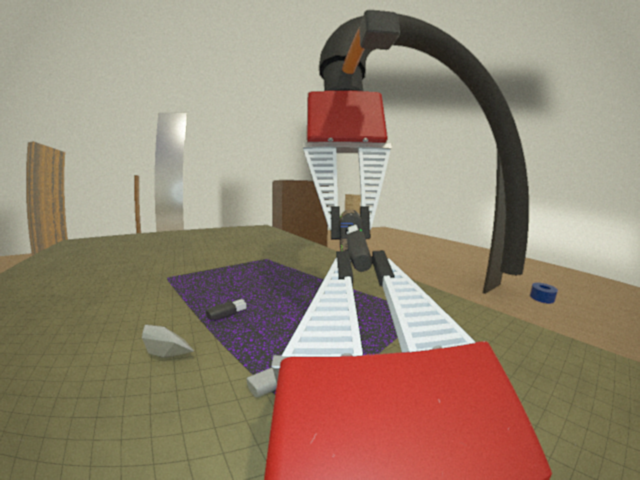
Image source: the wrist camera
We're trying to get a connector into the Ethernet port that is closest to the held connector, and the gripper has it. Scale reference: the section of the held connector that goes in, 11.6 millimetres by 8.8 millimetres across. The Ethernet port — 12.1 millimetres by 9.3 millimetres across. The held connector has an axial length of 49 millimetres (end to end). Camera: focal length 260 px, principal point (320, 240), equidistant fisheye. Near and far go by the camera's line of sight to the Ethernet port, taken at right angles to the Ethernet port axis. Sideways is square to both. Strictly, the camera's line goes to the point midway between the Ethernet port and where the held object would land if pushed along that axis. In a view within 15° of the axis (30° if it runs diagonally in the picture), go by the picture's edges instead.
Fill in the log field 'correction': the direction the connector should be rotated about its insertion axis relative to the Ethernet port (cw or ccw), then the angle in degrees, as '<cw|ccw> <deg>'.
cw 20

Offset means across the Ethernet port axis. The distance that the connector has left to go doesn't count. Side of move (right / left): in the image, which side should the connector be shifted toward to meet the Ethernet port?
Left

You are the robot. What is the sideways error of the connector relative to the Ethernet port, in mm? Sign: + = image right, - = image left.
+2 mm

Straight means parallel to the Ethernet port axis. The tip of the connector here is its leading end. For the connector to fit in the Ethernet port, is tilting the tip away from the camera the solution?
Yes

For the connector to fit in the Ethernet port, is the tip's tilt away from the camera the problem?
No

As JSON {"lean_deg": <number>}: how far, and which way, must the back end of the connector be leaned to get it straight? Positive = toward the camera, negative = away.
{"lean_deg": 6}

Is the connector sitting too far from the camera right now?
No

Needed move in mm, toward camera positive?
-4 mm

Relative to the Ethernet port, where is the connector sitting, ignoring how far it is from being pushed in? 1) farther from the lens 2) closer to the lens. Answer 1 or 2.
2

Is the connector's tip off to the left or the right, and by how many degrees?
The right, 2°

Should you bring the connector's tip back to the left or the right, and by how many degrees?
The left, 2°
